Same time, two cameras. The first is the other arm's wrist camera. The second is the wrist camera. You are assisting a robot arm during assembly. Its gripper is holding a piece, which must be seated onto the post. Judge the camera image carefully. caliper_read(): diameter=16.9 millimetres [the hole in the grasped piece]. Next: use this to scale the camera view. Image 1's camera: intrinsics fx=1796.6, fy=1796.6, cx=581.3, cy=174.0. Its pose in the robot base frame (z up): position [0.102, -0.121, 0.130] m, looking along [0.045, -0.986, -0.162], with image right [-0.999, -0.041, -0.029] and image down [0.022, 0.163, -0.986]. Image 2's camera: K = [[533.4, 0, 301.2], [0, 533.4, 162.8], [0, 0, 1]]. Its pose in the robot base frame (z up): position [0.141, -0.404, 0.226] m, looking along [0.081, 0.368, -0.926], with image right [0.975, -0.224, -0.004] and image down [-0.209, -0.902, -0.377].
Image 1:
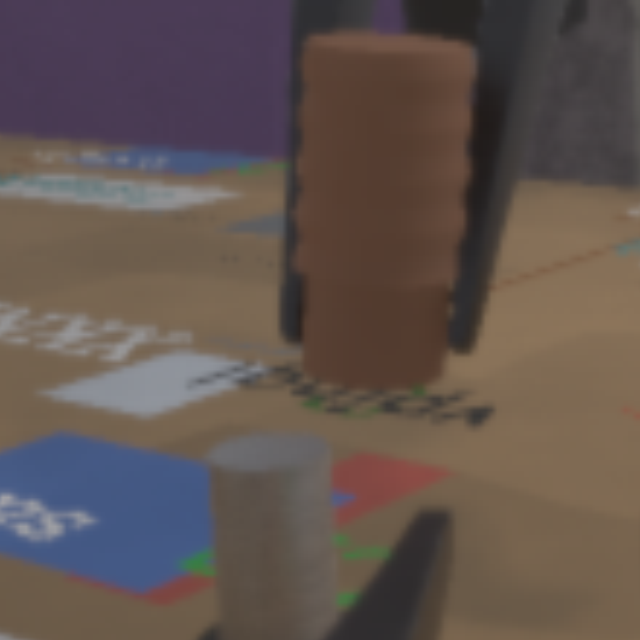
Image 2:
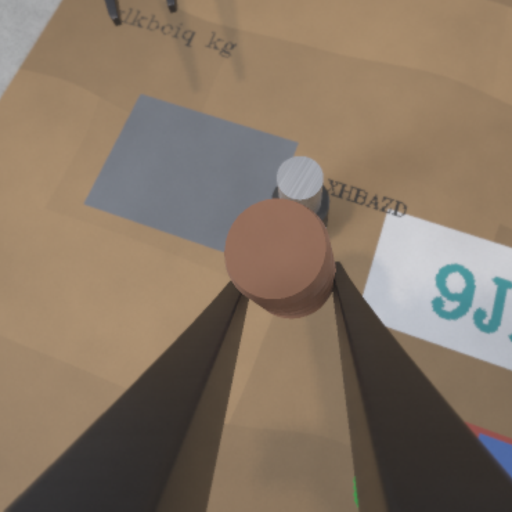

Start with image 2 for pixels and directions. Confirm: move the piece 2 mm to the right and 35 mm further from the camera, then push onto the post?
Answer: No. Swing the piece's top 6 degrees to the right, pivoting on its bottom. Then make that move, and guide it straight on.
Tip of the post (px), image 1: (268, 450)
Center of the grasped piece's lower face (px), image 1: (374, 369)
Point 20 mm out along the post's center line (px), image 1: (259, 299)
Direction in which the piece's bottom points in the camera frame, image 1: [-0.07, 0.98, 0.18]
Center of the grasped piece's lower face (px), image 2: (297, 281)
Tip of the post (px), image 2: (300, 177)
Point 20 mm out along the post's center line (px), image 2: (299, 154)
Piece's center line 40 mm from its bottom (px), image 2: (280, 254)
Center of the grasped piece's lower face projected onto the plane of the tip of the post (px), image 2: (297, 282)
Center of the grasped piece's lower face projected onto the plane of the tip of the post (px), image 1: (374, 377)
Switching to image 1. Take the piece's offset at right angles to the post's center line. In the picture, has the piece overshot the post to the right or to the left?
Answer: It has overshot to the right.
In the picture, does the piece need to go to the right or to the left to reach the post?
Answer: It needs to go to the left.
